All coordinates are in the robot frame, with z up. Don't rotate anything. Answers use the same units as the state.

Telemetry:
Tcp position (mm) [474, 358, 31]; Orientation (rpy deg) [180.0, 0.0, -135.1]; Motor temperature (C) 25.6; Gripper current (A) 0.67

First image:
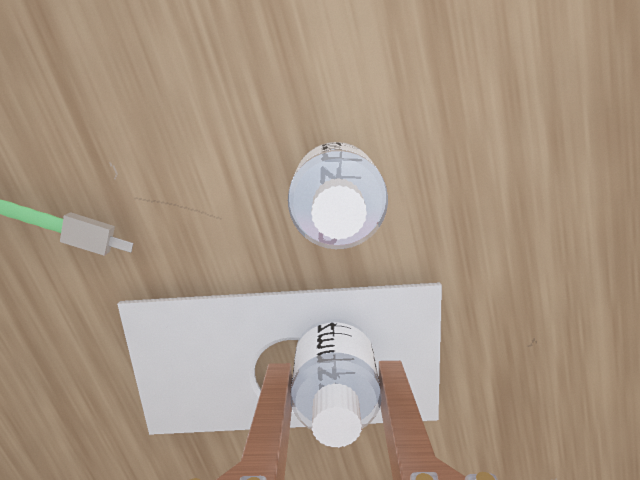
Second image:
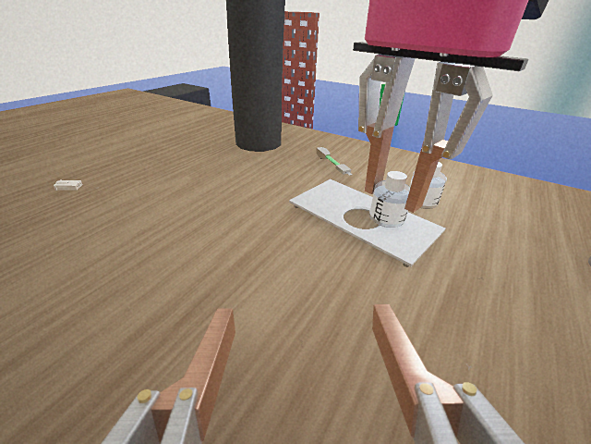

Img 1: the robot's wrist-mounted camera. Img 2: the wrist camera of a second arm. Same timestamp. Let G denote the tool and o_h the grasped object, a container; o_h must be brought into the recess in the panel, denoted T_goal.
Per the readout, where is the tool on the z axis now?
31
